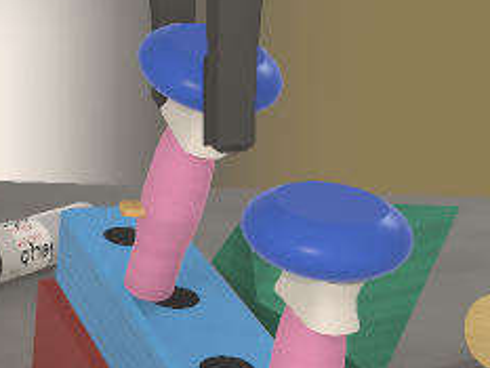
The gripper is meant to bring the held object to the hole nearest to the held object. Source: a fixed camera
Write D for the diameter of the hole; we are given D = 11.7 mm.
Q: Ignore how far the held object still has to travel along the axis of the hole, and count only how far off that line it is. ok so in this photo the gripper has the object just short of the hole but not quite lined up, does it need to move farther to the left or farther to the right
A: farther to the right
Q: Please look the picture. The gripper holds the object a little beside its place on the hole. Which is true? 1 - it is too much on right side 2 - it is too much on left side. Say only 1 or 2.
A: 2
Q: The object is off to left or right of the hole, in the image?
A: Left
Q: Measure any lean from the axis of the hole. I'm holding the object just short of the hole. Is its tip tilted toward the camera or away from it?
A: Away from the camera.
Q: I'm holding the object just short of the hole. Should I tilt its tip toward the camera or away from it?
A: Toward the camera.
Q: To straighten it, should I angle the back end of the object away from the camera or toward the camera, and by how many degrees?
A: Away from the camera, 8 degrees
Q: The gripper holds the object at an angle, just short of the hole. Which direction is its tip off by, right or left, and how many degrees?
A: Left, 9 degrees
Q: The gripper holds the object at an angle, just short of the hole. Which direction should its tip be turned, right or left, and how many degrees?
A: Right, 9 degrees
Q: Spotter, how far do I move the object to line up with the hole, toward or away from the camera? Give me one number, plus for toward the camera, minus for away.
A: -3 mm
